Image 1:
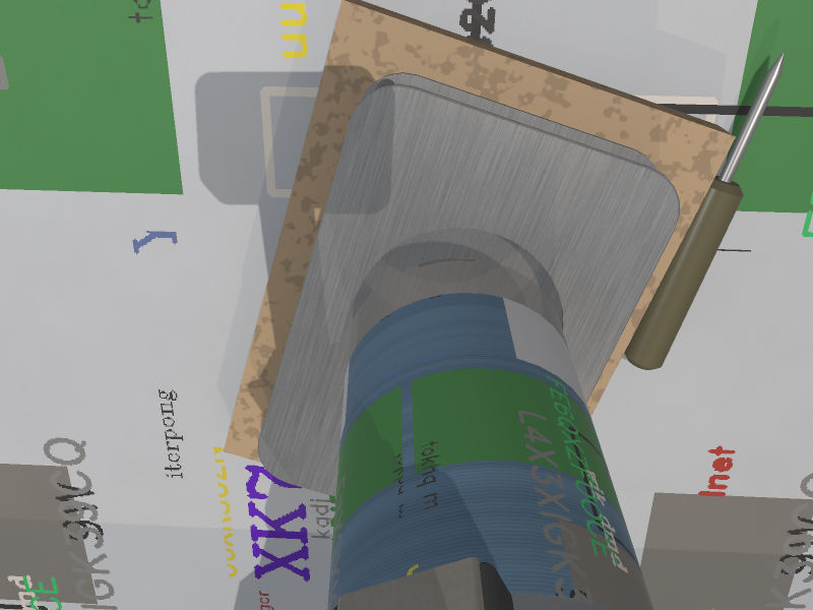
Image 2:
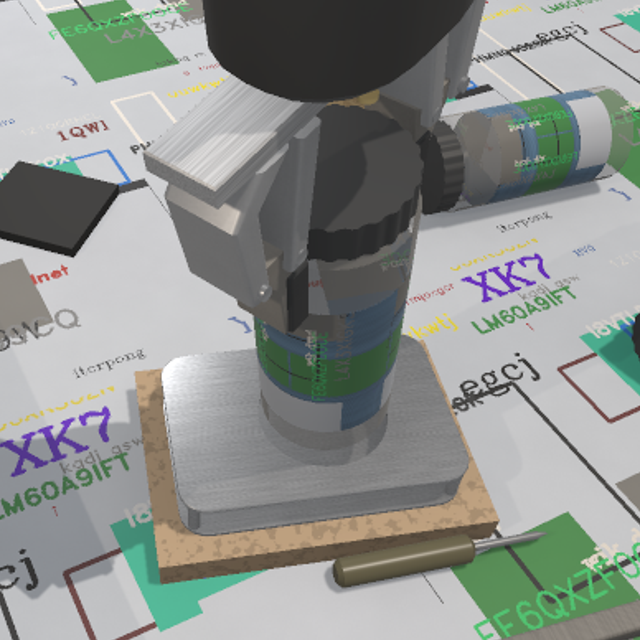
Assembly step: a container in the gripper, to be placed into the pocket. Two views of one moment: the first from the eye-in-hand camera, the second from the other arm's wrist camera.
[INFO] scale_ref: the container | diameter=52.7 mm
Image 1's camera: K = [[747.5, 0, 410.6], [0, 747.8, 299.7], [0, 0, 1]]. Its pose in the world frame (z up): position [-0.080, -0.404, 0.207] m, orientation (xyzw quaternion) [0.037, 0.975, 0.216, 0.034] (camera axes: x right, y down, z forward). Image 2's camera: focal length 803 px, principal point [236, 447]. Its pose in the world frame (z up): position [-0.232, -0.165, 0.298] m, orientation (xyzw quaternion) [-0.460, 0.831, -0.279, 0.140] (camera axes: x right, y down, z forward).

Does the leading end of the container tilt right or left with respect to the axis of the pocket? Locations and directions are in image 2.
Right
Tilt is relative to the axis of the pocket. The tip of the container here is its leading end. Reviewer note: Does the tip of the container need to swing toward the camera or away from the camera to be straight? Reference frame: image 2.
The tip needs to swing 9° toward the camera.
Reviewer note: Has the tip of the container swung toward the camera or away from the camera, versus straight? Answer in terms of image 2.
The tip has swung 9° away from the camera.
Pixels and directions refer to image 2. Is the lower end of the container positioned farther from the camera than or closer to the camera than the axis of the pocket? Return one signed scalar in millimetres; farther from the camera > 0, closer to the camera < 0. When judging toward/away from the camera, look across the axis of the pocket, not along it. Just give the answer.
+0.8
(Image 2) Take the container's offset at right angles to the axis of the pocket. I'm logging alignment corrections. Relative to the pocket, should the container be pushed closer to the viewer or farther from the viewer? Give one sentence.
It should be pushed closer to the viewer.
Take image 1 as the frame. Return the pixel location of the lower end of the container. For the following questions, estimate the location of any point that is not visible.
[454, 344]
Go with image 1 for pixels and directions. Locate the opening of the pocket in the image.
[457, 327]
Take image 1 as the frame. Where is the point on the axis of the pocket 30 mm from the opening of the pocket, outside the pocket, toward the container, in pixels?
[458, 388]
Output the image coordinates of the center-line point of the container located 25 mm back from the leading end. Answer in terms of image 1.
[462, 413]
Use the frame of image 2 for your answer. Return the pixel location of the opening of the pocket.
[322, 413]
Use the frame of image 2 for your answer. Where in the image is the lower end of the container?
[324, 396]
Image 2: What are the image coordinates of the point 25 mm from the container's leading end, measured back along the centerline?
[325, 362]
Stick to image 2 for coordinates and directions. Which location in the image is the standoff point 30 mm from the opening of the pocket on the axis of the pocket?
[331, 365]
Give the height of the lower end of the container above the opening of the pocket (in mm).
10.1
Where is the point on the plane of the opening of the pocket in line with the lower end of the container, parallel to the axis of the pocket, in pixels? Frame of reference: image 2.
[322, 411]
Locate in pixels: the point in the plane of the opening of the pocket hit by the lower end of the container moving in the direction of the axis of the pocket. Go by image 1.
[453, 326]
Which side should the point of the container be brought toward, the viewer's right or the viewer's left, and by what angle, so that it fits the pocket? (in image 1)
The viewer's right, 4°
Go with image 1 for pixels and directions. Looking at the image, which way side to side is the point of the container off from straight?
Left
